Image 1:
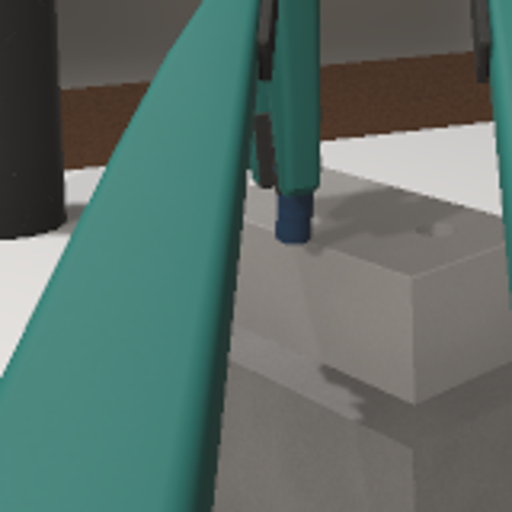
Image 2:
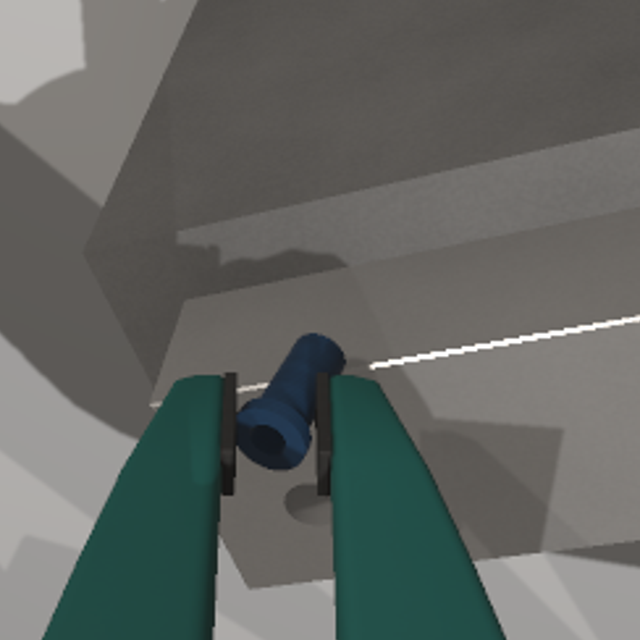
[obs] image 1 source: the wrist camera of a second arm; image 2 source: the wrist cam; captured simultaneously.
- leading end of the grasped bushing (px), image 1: (293, 235)
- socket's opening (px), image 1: (436, 229)
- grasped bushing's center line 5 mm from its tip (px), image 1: (294, 212)
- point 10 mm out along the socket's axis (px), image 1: (435, 180)
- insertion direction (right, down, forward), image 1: [0.03, 0.99, 0.11]
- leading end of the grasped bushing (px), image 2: (319, 356)
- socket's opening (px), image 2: (313, 504)
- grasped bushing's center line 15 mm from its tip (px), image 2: (272, 432)
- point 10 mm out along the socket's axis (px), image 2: (303, 558)
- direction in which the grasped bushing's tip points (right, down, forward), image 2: [0.38, -0.60, 0.70]
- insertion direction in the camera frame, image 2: [0.15, -0.64, 0.75]
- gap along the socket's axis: 3 mm
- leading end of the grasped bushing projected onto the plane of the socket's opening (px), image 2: (322, 341)
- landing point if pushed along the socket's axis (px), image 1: (294, 251)

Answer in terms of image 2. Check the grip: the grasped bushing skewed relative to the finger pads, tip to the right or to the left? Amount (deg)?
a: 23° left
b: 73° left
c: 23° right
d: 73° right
c

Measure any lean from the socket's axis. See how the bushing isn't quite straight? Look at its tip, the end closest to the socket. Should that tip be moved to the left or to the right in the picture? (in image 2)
Left

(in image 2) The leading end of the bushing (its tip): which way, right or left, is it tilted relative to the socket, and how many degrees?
Right, 14°

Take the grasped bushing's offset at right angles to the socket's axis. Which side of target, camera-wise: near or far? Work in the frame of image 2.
Near.
